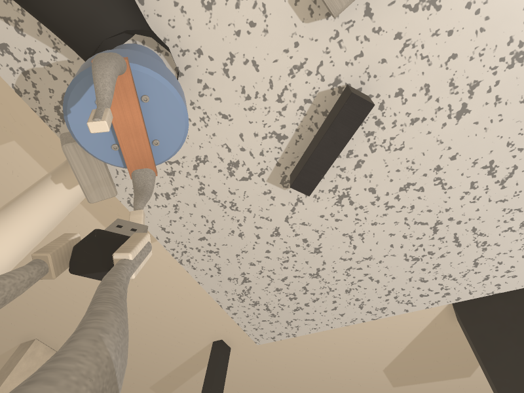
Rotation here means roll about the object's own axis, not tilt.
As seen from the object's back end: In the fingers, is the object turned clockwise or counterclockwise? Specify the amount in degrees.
15° clockwise
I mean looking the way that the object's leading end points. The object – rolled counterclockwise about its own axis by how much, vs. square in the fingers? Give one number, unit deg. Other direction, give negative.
-15
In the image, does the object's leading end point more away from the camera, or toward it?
away
